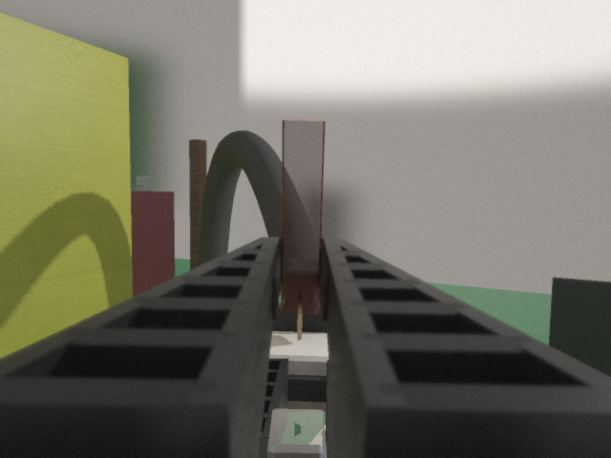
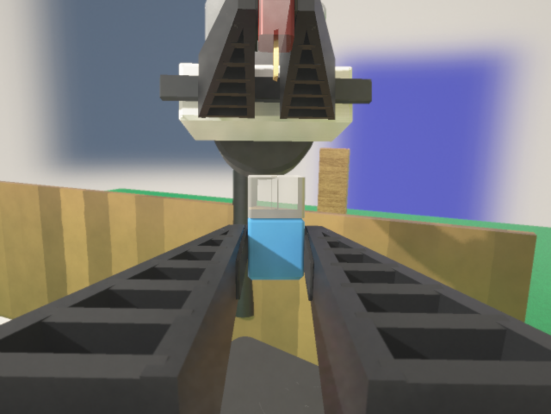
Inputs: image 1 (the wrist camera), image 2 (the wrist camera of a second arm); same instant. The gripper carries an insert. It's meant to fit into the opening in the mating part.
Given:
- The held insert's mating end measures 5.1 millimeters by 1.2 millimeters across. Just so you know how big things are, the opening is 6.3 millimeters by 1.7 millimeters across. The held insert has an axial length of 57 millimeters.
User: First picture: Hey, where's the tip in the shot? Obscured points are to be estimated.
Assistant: [299, 336]
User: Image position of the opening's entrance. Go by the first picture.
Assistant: [297, 429]
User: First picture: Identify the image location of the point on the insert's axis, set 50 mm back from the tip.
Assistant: [303, 148]
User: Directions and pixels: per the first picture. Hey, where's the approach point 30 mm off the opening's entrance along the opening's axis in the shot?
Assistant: [299, 326]
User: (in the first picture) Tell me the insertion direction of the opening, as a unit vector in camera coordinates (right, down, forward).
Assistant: [-0.02, 0.99, 0.15]
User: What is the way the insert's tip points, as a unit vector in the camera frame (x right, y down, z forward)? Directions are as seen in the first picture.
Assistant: [-0.02, 0.96, 0.28]
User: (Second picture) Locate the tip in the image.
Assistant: [275, 78]
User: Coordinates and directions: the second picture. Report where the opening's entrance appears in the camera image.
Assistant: [274, 176]
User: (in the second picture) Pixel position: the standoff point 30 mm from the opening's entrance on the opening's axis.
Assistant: [275, 67]
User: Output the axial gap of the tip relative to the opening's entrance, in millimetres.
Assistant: 27.0 mm
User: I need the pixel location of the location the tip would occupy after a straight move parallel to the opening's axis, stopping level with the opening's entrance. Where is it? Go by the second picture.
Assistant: [274, 176]
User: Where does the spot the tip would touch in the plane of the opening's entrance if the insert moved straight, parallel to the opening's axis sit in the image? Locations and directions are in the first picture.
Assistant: [297, 429]
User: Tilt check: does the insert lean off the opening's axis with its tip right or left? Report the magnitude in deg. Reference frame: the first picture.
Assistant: 0.0°
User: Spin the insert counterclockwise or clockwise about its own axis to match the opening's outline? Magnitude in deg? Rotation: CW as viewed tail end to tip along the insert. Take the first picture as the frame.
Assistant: 0.0°
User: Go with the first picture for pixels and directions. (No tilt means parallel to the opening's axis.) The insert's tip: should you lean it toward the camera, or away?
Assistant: toward
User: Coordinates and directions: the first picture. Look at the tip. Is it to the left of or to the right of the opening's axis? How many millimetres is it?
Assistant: 0.0 mm
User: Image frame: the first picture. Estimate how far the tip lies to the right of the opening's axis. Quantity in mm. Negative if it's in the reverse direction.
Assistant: 0.0
